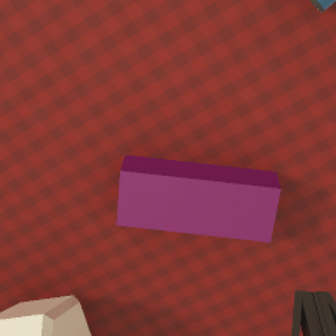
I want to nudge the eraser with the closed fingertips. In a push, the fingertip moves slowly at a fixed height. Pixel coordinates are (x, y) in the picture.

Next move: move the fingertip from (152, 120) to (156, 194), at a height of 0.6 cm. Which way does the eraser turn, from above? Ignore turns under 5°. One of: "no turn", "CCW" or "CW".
CCW
